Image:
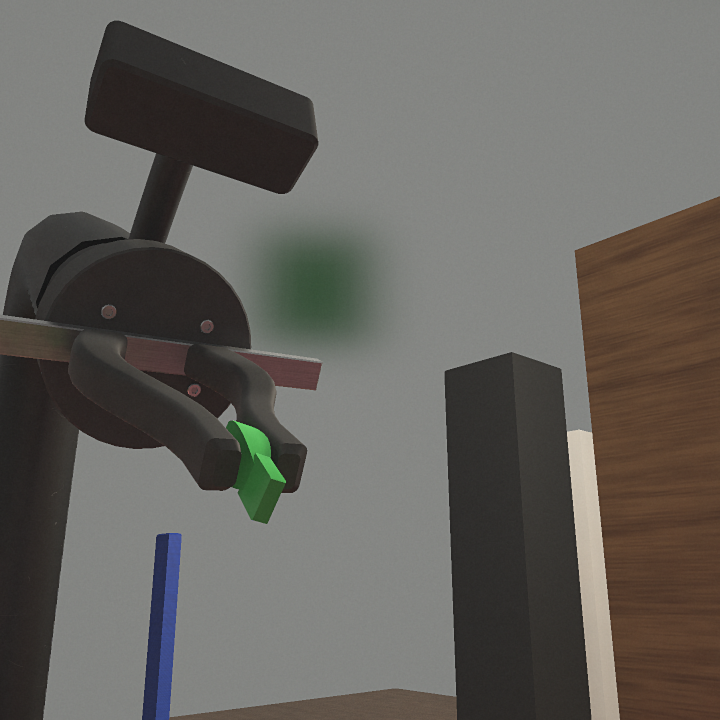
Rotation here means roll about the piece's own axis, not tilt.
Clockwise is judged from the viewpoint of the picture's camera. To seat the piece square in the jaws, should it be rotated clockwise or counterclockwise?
Counterclockwise
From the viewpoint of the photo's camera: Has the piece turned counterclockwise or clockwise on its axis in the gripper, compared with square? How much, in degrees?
11° clockwise
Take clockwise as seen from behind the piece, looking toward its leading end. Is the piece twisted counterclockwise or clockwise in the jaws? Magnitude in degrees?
11° counterclockwise
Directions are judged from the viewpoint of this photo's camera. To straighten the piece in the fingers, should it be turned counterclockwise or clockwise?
Counterclockwise
